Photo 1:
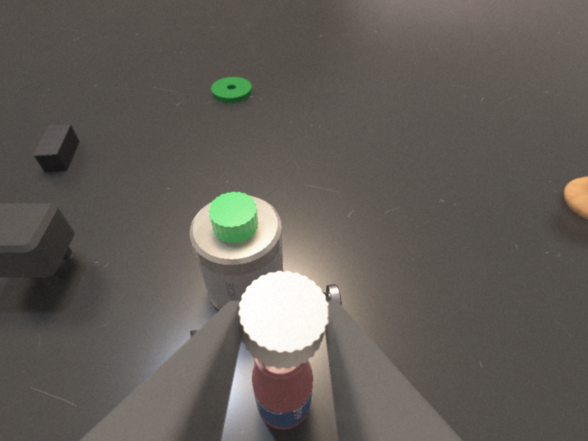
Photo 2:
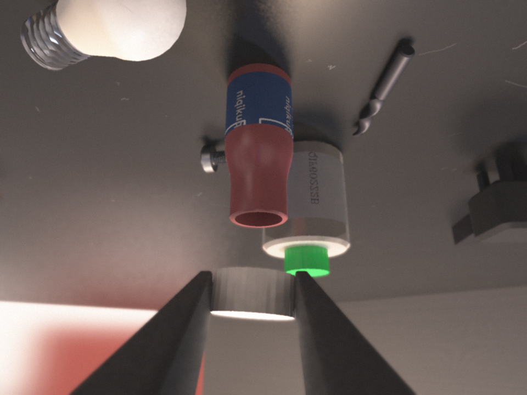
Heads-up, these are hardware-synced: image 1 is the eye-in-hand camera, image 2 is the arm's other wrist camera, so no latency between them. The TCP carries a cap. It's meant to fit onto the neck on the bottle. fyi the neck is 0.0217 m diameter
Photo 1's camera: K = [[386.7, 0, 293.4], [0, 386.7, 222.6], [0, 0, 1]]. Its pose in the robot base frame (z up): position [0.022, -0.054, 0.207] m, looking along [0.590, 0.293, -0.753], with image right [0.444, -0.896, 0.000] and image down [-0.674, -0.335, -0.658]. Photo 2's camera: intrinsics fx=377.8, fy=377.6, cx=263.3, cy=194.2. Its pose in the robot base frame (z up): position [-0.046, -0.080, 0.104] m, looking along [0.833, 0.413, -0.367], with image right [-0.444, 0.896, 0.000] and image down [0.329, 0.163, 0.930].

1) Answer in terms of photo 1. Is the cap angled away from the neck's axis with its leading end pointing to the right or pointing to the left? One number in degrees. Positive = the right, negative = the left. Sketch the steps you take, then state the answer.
Leading end at (282, 327)
10 mm back along its center line: (283, 313)
If it were straight, that would be at (281, 313)
The difference has a component of 2.0 px to the right
At about 3.05 px/mm, that's 2.0 / 3.05 = 0.7 mm
Its tail end leans asin(0.7 / 10) = 4° that way, so its leading end points to the left
Answer: -4

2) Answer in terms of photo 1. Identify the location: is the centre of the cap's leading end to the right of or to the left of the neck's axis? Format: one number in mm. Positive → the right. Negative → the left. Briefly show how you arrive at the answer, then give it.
Leading end at (282, 327), neck at (280, 350)
Gap along the axis ≈ 20.6 mm
Pushed straight on, it lands at (283, 351)
Its miss has a component of 2.7 px to the right
Scale that way ≈ 2.58 px/mm
Offset = 2.7 / 2.58 = 1.0 mm
Answer: 1.0

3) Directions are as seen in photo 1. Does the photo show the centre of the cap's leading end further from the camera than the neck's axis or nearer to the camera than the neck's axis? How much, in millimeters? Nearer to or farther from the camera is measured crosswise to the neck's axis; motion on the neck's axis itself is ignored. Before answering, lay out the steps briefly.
Photo 1: leading end at (282, 327), neck at (280, 350)
Photo 2: leading end at (255, 275), neck at (258, 219)
Let g be the gap along the axis, d the offset away from photo 1's camera, and s the offset to the right in photo 1
s ≈ 1.1 mm
In photo 1 it looks 7.5 mm out along the axis: 0.39 g + 0.92 d - 0.01 s = 7.5
In photo 2 it looks 19.4 mm out along the axis: 0.95 g + 0.3 d + 0.03 s = 19.4
Solving: g = 20.6 mm, d = -0.6 mm
Answer: nearer, 0.6 mm
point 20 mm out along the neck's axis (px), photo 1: (279, 327)
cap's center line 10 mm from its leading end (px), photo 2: (252, 304)
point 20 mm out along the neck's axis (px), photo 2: (258, 273)
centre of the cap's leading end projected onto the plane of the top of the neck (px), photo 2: (255, 219)

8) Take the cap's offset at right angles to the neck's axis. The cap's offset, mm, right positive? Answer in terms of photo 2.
-1.1 mm

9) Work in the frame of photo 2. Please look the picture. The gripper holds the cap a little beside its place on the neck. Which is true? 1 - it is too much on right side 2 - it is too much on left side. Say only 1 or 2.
2

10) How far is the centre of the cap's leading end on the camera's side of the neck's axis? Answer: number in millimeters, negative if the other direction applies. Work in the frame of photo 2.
0.5
